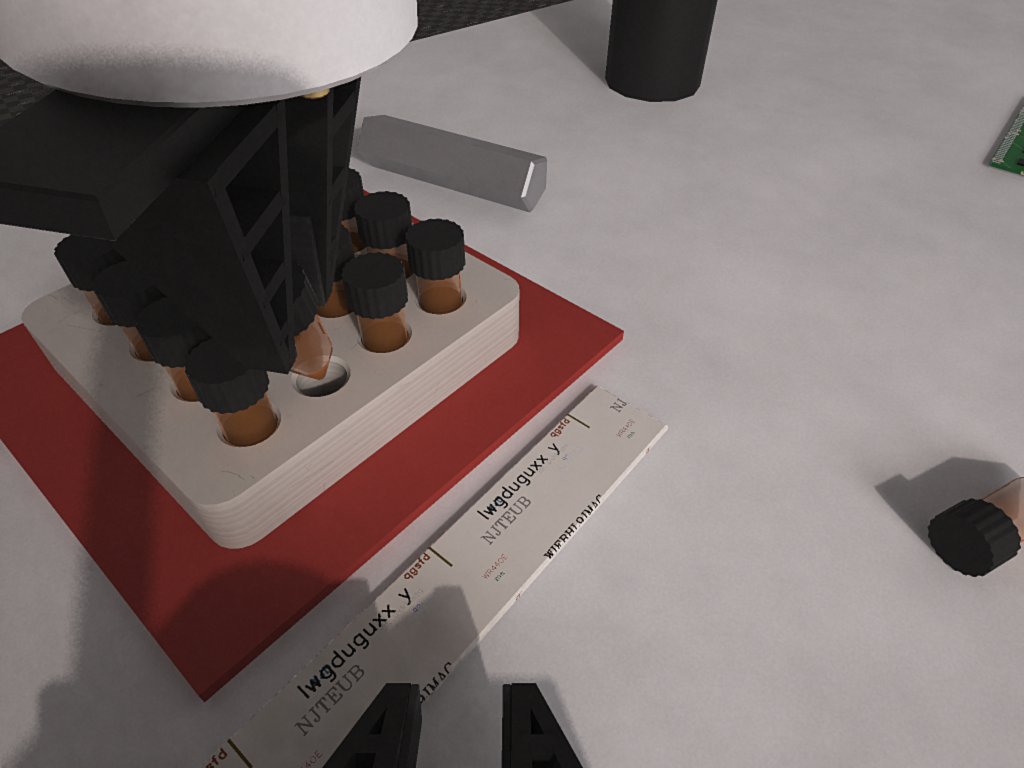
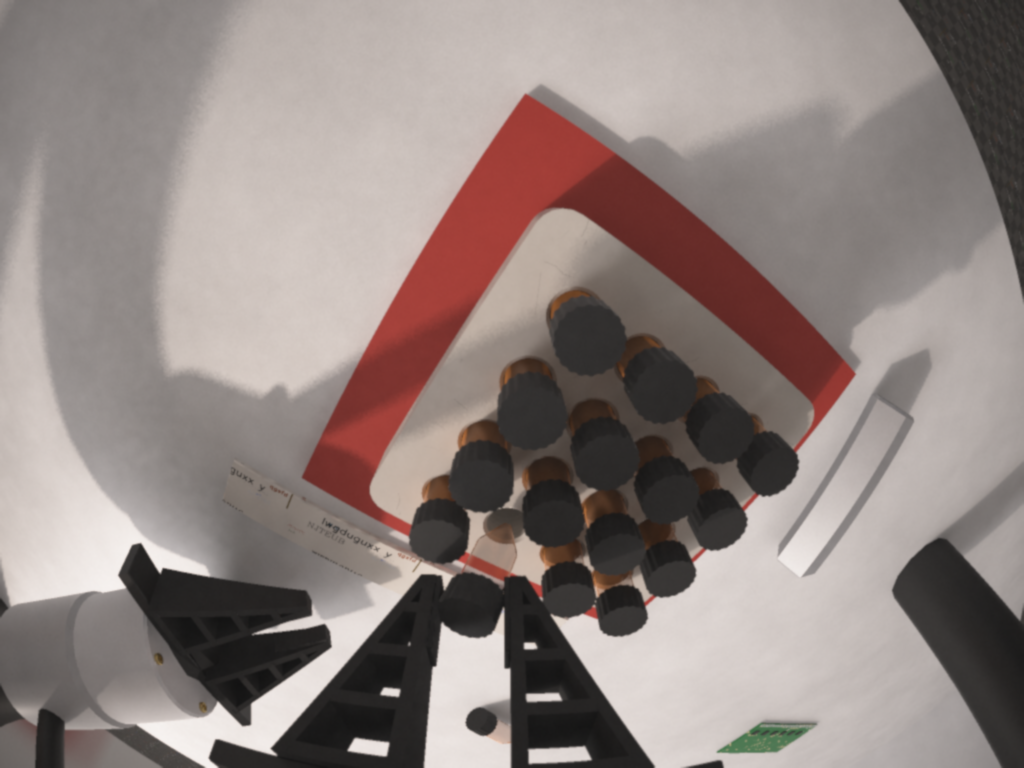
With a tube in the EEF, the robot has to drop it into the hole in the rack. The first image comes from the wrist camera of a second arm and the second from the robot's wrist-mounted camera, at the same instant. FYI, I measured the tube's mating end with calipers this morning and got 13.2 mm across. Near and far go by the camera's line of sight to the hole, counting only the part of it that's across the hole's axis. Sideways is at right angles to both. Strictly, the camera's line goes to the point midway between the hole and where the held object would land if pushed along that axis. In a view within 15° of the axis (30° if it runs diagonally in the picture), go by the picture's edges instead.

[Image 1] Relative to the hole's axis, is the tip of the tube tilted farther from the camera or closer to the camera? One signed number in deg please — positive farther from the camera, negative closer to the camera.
14
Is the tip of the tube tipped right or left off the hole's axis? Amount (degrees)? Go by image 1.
Right, 8 degrees
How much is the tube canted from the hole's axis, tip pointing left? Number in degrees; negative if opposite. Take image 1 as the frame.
-8
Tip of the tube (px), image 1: (319, 374)
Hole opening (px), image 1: (320, 375)
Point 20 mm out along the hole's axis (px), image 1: (305, 319)
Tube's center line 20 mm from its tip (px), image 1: (296, 334)
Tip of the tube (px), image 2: (506, 527)
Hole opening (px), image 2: (507, 526)
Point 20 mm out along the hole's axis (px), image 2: (507, 568)
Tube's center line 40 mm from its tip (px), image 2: (465, 618)
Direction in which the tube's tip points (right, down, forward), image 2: [0.27, -0.36, 0.89]
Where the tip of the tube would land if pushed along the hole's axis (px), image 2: (506, 525)
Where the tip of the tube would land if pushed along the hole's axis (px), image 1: (320, 376)
